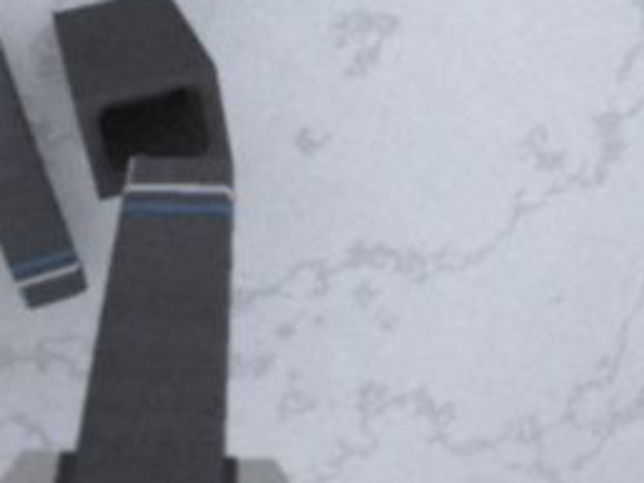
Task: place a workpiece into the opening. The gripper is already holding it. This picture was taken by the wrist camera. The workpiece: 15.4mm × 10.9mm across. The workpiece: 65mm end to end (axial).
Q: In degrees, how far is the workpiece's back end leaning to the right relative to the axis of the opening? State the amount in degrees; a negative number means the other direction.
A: -17

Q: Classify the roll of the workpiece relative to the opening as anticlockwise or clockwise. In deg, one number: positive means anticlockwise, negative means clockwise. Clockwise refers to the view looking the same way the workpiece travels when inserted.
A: -7

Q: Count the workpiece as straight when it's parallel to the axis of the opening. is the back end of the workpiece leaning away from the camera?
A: yes

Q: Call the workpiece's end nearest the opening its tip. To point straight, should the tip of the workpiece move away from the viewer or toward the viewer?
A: away

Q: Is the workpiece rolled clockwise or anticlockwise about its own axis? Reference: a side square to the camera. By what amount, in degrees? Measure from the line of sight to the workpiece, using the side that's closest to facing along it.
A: 7° anticlockwise

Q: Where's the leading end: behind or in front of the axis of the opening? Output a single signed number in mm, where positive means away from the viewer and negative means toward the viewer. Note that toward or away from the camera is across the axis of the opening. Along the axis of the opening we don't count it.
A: -4

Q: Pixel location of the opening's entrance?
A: (156, 135)

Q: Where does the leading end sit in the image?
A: (182, 183)

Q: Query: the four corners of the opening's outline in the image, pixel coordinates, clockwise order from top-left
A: (95, 111), (202, 85), (215, 156), (112, 182)

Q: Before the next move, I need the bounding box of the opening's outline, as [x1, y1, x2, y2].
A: [95, 85, 215, 182]

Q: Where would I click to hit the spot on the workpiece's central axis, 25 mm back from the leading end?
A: (169, 298)

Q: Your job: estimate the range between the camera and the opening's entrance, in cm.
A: 17.2 cm

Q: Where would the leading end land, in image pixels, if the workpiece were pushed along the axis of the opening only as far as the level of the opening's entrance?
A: (150, 112)
